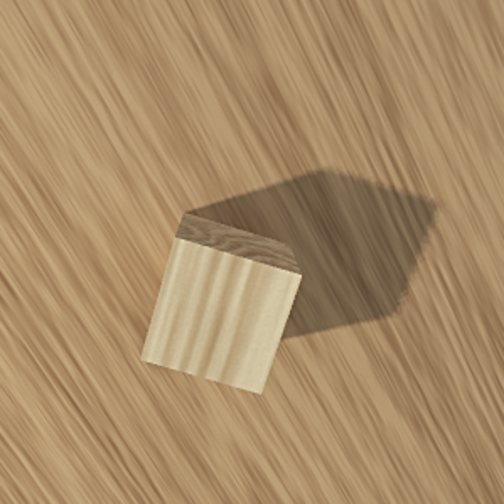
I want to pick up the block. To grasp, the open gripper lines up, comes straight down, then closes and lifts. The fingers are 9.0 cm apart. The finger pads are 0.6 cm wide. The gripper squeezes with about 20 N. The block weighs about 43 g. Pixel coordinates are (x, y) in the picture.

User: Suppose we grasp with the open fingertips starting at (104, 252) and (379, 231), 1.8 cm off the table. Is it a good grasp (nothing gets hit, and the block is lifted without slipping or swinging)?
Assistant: No.
